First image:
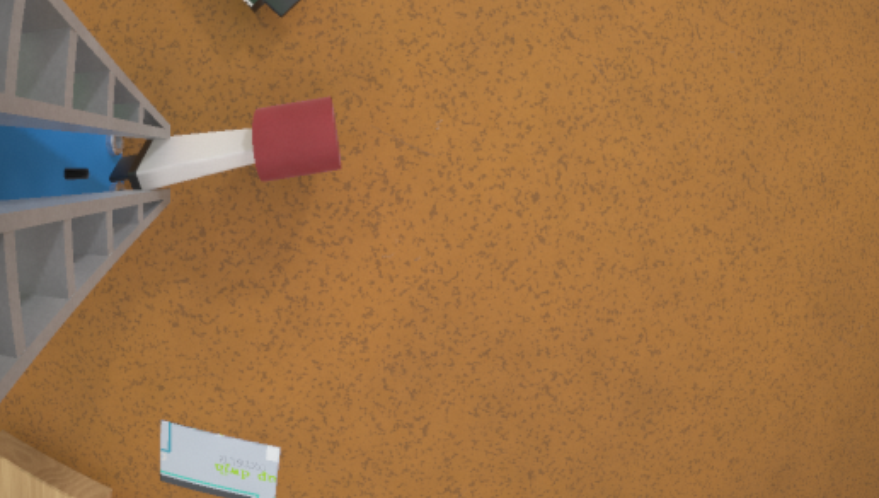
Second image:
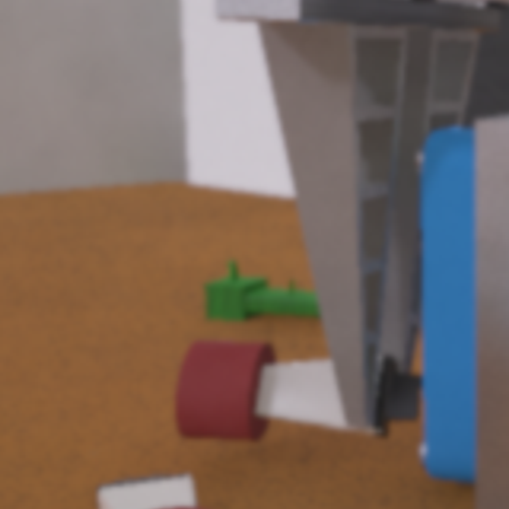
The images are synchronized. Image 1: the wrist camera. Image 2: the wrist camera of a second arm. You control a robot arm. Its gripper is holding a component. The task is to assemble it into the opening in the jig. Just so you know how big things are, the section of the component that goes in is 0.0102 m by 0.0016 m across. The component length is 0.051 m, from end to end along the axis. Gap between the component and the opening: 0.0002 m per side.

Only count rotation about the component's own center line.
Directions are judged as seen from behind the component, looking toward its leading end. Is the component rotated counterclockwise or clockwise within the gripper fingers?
counterclockwise

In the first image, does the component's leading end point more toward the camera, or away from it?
away

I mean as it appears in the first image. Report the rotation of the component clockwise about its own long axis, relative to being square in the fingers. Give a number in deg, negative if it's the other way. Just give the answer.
-30

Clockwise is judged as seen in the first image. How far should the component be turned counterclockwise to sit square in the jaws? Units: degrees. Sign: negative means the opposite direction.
-30

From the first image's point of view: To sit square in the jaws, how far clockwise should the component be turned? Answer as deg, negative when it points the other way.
30
